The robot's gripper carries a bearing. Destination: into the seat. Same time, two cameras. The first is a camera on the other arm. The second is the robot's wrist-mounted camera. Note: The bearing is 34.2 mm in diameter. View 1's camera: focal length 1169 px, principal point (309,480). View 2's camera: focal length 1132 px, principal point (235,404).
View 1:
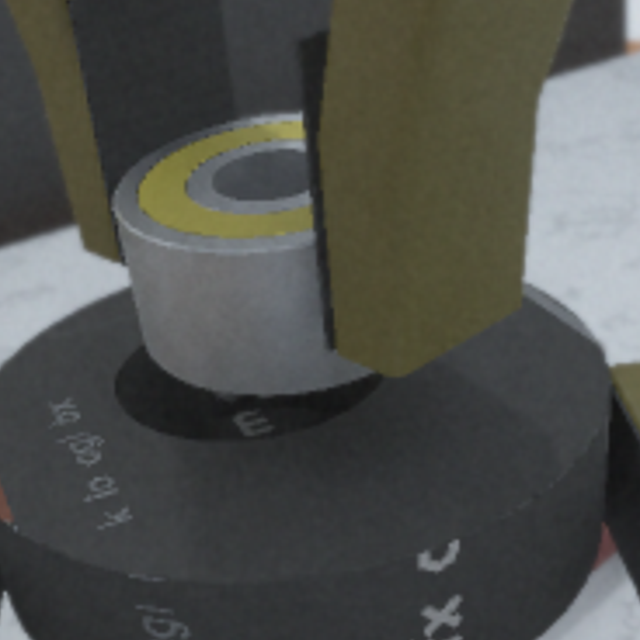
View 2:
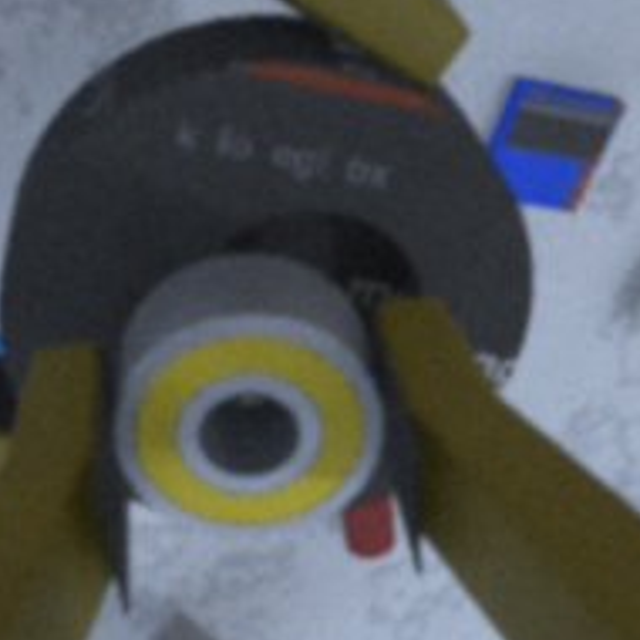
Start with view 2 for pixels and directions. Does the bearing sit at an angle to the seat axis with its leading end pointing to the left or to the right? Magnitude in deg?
right, 2.2°

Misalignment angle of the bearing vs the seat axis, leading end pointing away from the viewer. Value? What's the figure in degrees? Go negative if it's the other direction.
3.3

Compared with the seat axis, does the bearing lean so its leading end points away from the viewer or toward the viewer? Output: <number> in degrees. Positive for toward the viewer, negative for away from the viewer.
-3.3
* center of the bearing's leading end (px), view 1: (290,310)
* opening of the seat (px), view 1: (251,366)
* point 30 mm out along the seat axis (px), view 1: (217,133)
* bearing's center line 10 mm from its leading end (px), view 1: (279,232)
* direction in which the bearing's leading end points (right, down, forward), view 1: [0.11, 0.78, 0.62]
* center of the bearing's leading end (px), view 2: (245,366)
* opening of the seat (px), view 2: (305,318)
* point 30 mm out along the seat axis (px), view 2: (334,445)
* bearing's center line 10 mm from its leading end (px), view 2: (247,406)
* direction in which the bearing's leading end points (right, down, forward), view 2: [-0.02, -0.55, 0.84]
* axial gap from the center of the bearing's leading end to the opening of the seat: 11 mm
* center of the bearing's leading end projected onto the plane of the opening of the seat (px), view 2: (239,324)
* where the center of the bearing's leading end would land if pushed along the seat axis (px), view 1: (300,392)

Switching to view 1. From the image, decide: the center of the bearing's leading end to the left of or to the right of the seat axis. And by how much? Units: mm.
right, 6 mm

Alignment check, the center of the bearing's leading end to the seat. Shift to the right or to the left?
left
